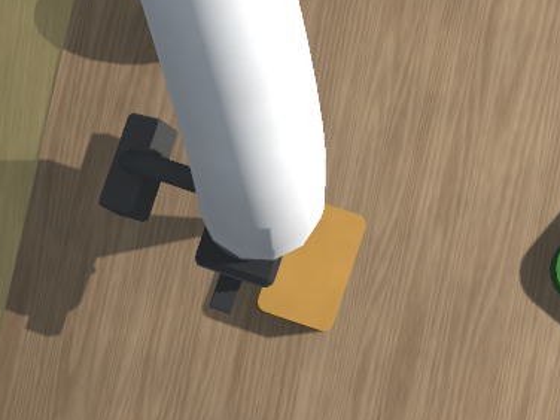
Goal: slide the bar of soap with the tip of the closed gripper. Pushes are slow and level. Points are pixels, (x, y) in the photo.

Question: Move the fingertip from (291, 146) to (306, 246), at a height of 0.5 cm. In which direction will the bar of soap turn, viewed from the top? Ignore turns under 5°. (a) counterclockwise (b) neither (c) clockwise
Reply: b
